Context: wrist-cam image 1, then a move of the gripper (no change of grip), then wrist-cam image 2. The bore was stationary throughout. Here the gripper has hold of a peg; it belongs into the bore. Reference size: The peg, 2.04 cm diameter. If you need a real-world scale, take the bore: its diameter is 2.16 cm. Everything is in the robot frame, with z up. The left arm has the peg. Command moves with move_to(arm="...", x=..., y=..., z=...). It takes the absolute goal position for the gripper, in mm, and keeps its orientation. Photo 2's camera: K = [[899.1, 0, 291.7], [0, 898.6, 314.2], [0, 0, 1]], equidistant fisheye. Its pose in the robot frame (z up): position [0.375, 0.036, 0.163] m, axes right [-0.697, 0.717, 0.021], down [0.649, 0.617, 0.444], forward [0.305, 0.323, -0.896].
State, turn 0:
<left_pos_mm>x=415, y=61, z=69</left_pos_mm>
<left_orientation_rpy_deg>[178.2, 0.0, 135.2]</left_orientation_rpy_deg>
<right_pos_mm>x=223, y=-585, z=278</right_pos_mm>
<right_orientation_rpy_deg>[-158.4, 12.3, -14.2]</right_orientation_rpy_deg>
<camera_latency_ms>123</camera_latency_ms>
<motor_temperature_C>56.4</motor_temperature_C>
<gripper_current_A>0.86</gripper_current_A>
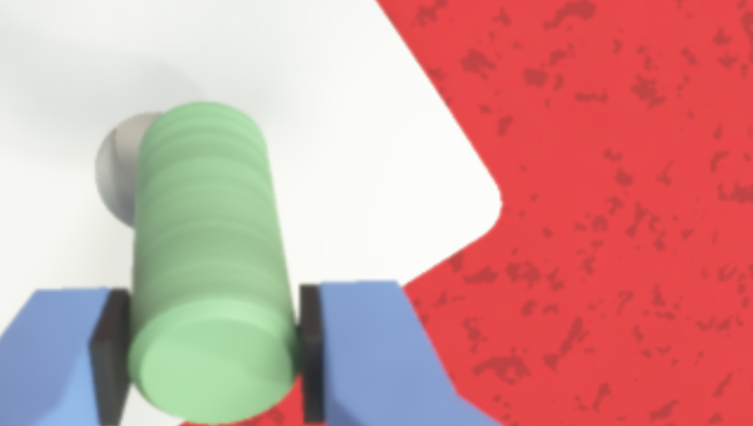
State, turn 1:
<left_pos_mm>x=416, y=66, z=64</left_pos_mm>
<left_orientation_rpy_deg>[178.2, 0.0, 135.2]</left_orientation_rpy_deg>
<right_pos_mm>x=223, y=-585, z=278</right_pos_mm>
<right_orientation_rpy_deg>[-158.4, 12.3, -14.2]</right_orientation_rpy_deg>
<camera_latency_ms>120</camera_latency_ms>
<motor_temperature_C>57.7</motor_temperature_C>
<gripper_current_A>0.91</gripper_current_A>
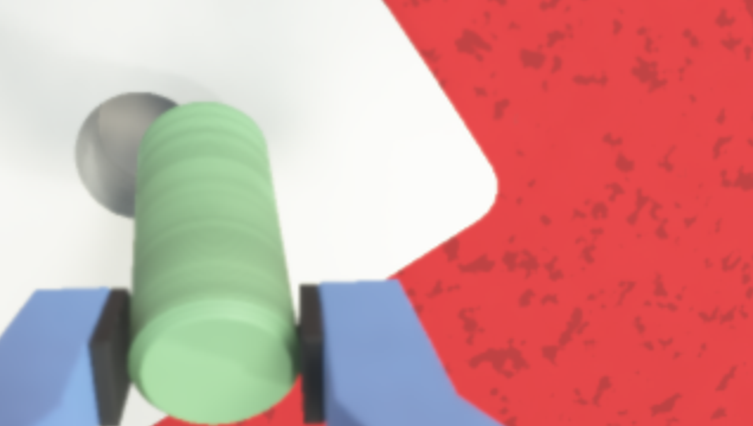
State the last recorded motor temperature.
57.7 C

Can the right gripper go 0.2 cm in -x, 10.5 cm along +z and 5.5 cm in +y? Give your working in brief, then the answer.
Now at x=223, y=-585, z=278
Move by x=-2, y=55, z=105
x: 223 - 2 = 221
y: -585 + 55 = -530
z: 278 + 105 = 383
Final answer: move_to(arm="right", x=221, y=-530, z=383)

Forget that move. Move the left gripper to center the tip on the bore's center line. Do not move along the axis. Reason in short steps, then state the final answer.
Now at x=416, y=66, z=64
Move by x=8, y=-7, z=0
x: 416 + 8 = 424
y: 66 - 7 = 59
z: 64 + 0 = 64
Final answer: move_to(arm="left", x=424, y=59, z=64)
